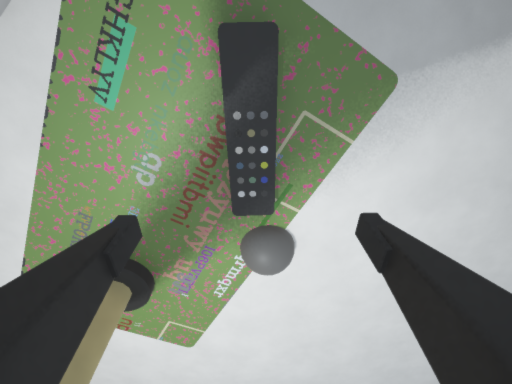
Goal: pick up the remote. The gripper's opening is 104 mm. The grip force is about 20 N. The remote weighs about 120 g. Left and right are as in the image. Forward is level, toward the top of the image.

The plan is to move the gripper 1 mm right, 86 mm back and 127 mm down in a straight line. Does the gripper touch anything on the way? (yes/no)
no
